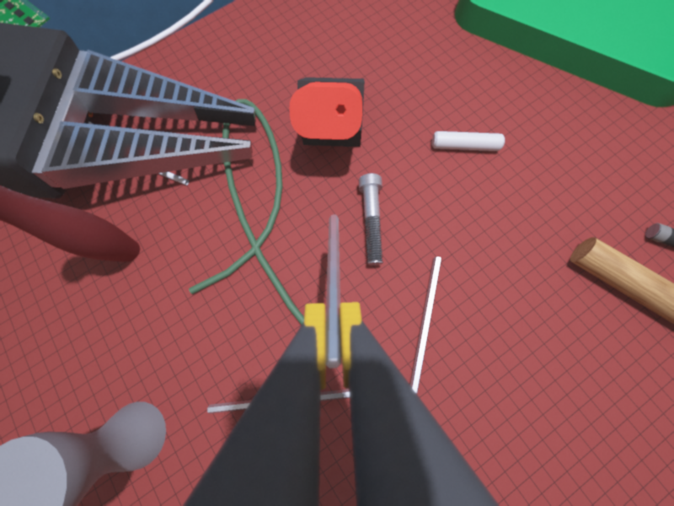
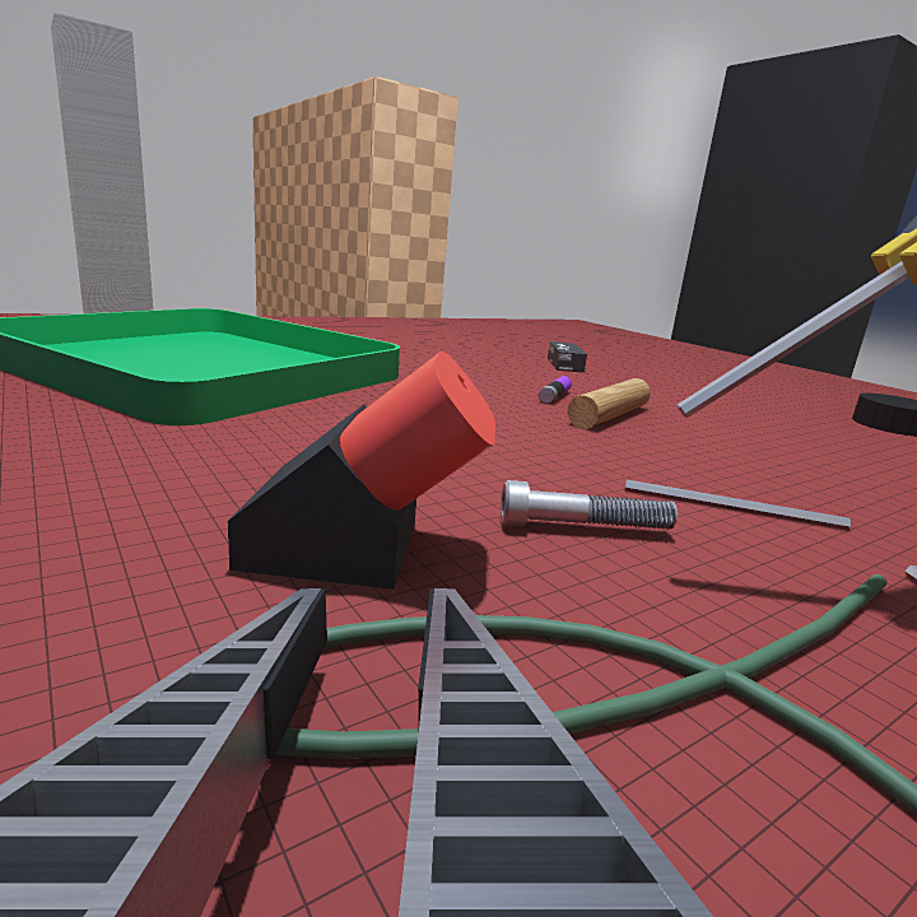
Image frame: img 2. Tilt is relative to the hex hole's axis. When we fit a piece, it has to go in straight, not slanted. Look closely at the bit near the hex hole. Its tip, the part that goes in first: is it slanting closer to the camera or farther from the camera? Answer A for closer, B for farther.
A
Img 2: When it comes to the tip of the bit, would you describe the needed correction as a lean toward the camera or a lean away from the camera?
Away
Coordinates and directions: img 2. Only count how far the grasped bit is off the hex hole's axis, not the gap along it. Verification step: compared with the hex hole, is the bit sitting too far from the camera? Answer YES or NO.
YES
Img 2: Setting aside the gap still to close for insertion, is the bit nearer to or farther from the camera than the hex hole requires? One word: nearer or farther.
farther
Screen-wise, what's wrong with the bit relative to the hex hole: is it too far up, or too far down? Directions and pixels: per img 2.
It's too far down on the screen.
